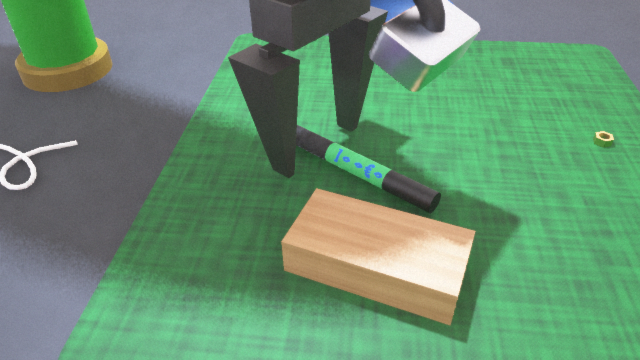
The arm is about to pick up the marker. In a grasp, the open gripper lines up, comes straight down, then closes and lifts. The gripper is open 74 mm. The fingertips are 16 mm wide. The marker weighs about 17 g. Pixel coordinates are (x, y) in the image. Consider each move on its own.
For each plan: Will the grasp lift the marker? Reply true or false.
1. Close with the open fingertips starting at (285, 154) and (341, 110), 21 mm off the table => false
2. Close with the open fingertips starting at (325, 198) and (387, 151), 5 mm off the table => true
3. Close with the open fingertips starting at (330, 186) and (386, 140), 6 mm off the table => true
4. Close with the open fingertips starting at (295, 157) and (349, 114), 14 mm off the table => false
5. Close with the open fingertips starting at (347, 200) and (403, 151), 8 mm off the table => true
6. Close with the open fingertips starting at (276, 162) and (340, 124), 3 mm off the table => true
